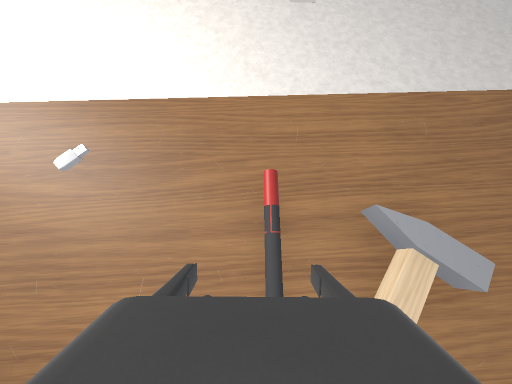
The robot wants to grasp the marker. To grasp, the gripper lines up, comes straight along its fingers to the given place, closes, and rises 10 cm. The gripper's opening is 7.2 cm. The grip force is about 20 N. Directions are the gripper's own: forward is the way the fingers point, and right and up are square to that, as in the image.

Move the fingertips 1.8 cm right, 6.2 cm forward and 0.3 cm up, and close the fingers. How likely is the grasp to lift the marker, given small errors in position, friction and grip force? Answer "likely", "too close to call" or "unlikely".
too close to call
